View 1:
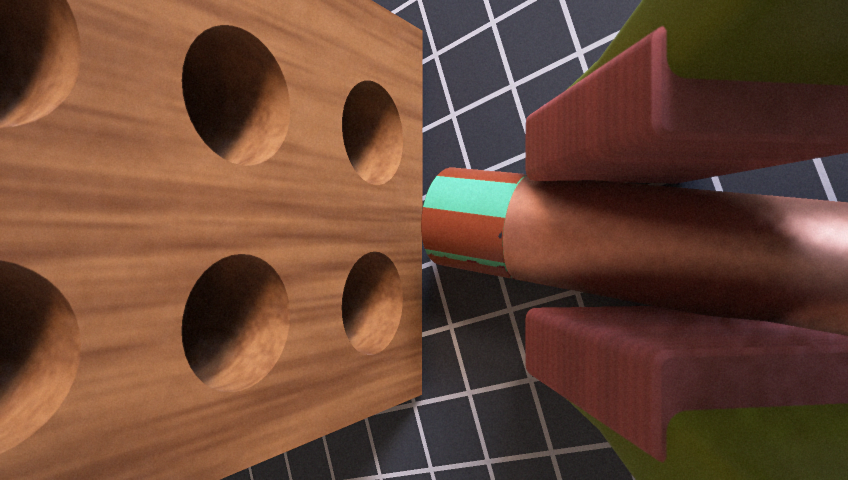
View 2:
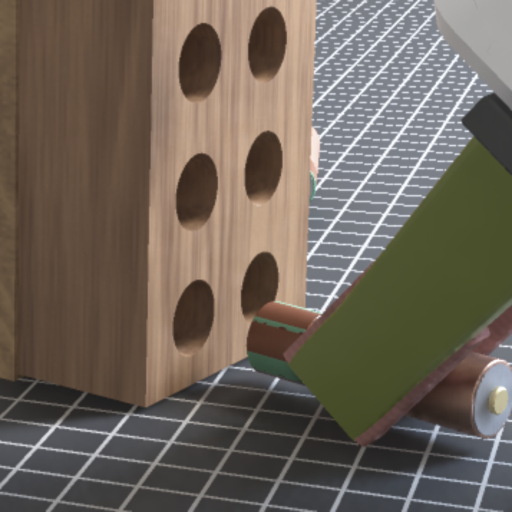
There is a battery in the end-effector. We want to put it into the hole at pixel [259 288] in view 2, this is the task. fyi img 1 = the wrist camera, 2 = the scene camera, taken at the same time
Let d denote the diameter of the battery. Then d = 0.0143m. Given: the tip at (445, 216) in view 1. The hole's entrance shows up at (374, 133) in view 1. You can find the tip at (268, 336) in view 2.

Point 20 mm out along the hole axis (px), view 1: (500, 118)
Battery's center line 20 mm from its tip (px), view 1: (579, 235)
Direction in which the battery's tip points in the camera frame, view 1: [-0.84, -0.14, 0.52]
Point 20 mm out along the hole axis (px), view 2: (349, 307)
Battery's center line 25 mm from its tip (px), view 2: (375, 366)
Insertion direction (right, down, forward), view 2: [-0.77, -0.13, 0.62]
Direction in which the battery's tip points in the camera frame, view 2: [-0.67, -0.14, 0.73]
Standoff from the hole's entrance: 9 mm
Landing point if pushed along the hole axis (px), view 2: (227, 327)
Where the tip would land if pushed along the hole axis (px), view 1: (394, 217)
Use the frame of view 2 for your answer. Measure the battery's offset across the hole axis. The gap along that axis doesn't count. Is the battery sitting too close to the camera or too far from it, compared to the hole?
Too close
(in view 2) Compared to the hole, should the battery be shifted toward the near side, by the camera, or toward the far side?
Toward the far side, 10 mm.
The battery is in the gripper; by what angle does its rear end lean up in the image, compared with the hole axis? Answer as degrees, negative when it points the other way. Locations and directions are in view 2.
-2.2
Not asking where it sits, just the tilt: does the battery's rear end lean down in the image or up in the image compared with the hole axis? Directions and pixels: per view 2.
Down
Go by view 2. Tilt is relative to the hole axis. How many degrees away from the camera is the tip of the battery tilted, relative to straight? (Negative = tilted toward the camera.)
8.0°
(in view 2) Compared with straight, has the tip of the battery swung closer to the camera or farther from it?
farther
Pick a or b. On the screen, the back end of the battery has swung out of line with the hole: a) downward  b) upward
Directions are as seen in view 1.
a
